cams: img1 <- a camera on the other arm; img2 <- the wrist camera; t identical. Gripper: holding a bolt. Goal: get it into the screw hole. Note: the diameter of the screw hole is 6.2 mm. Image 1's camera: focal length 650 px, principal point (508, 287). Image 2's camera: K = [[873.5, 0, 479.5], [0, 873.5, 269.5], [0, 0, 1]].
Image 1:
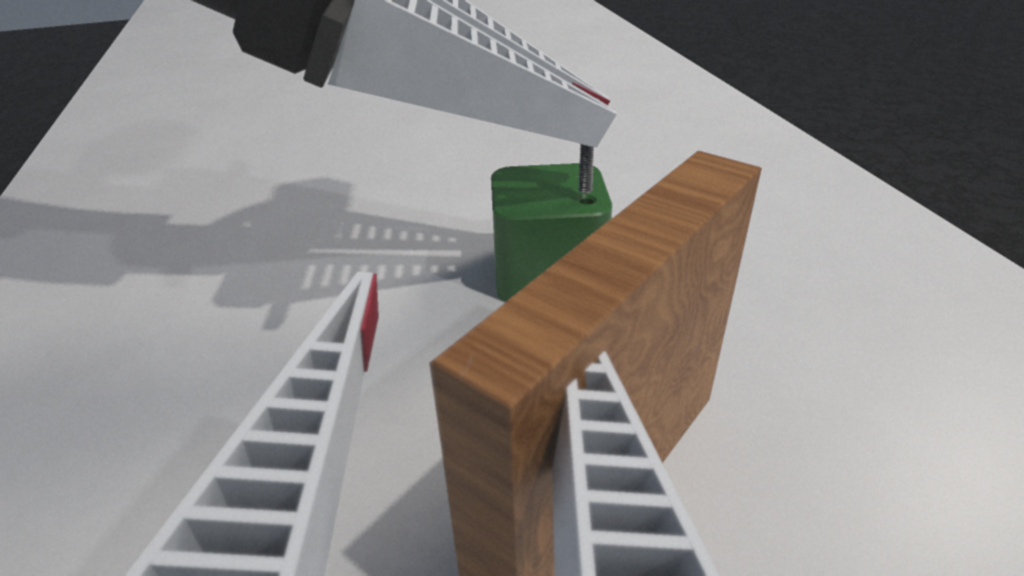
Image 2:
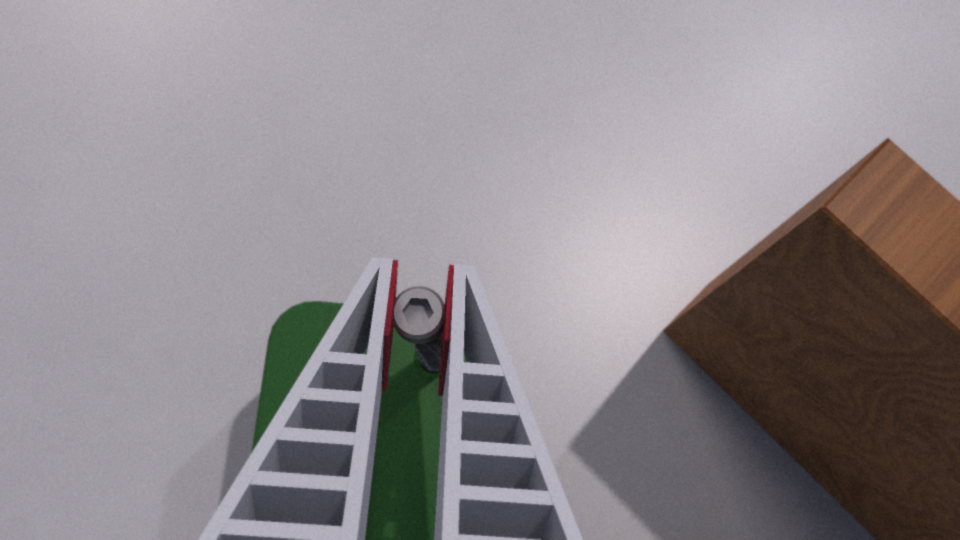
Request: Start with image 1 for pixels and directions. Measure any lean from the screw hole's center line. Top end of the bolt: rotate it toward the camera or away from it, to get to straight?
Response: Toward
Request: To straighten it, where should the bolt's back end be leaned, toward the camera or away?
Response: It should be leaned toward the camera.
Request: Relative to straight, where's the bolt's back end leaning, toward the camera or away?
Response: It's leaning away from the camera.
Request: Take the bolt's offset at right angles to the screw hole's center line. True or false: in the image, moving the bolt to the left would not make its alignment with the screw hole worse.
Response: False
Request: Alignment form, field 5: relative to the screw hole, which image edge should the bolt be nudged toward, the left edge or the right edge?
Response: Right edge
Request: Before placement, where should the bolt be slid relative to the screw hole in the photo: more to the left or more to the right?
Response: It should be slid more to the right.
